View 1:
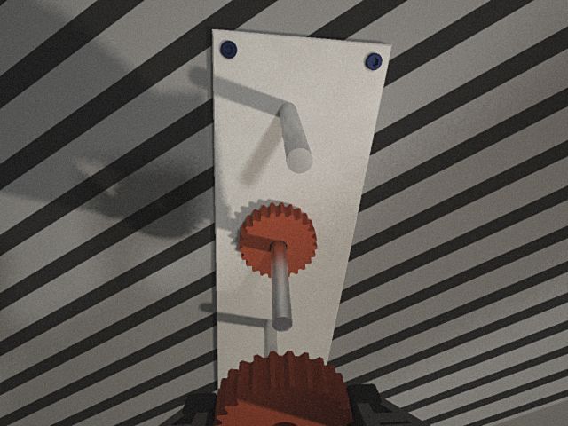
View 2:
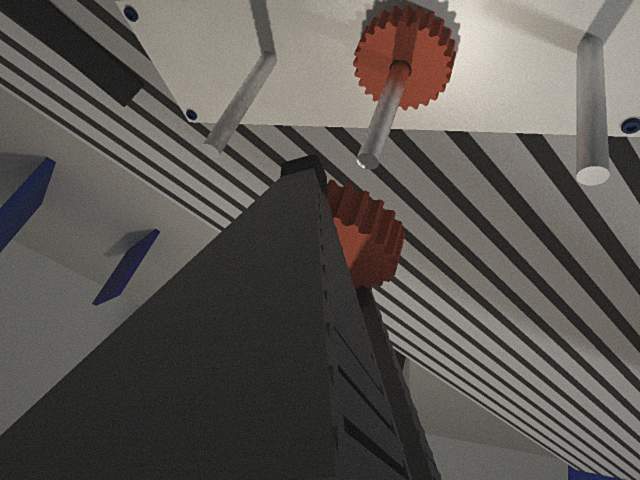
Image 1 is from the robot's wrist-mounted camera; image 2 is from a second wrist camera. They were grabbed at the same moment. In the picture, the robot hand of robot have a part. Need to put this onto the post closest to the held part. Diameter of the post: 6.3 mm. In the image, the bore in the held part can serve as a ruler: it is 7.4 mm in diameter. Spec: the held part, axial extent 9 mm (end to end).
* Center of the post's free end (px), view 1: (282, 324)
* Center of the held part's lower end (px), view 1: (282, 394)
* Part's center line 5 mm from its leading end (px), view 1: (283, 413)
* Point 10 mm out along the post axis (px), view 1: (283, 351)
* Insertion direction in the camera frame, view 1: [-0.04, -0.48, 0.88]
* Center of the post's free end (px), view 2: (367, 161)
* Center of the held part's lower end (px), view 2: (339, 223)
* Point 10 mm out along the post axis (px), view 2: (357, 188)
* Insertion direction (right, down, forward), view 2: [0.32, -0.81, 0.49]
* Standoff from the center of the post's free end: 22.5 mm
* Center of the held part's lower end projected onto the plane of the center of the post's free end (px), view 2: (363, 158)
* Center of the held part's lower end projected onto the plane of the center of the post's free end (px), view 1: (279, 326)
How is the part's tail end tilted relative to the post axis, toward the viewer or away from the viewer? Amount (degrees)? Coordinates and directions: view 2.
0.0°
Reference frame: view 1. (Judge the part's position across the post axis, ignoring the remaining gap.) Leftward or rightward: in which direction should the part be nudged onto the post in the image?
Rightward
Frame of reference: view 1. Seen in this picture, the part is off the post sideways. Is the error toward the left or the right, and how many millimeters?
Toward the left, 1.0 mm
